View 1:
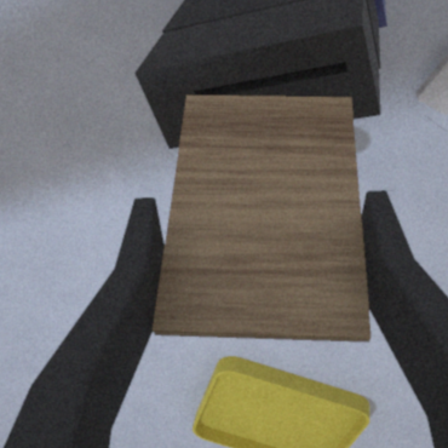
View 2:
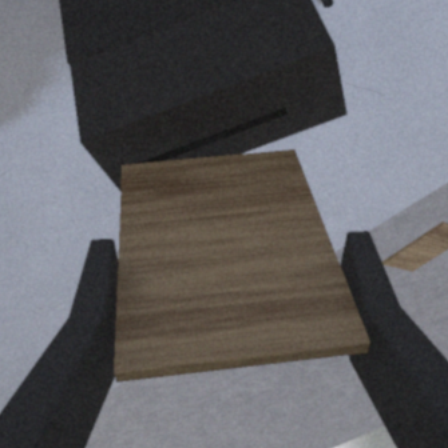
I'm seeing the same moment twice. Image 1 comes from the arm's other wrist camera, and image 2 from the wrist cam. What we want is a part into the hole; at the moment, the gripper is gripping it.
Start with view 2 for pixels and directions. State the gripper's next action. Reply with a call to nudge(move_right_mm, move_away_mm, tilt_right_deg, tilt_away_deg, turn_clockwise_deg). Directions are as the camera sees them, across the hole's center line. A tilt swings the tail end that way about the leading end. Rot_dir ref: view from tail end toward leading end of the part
nudge(1.1, 1.2, 3, 20, -17)
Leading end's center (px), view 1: [268, 99]
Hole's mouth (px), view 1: [268, 81]
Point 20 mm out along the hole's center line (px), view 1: [256, 119]
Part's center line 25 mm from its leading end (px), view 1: [266, 176]
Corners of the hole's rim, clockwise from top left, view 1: [193, 91], [345, 61], [348, 72], [197, 100]
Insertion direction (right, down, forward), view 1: [0.16, -0.57, 0.80]
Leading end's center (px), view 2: [209, 161]
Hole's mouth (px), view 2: [207, 140]
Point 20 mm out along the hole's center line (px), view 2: [225, 200]
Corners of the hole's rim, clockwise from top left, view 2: [127, 166], [285, 107], [288, 114], [132, 172]
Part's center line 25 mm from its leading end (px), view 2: [219, 221]
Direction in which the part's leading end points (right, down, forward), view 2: [-0.11, -0.57, 0.81]
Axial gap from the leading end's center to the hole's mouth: 7.7 mm
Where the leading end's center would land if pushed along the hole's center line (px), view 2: [202, 138]
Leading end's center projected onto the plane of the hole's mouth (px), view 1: [272, 85]
